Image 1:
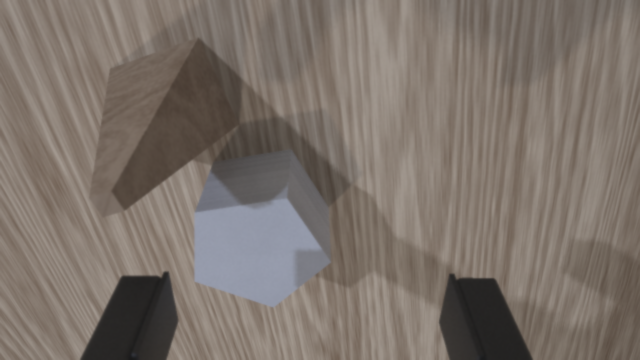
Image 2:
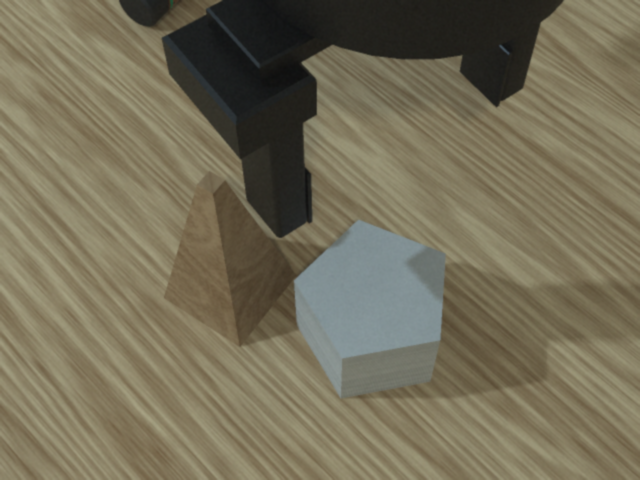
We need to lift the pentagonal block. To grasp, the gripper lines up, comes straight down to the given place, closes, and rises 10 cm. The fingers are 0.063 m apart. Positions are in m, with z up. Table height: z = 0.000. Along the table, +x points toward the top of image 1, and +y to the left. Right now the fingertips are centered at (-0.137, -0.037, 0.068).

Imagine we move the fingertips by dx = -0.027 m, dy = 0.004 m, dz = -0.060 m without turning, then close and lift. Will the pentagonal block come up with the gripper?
No
